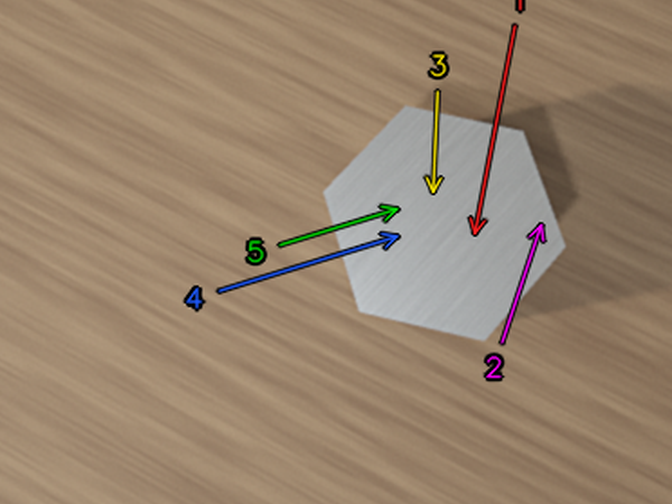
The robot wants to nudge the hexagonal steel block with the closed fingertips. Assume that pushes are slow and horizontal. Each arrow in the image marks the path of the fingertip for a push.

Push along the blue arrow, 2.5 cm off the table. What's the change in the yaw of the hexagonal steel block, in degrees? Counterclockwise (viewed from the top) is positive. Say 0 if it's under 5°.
0

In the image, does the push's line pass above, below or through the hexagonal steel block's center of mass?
Through it

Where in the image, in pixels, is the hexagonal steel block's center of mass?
[434, 226]

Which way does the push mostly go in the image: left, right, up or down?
right
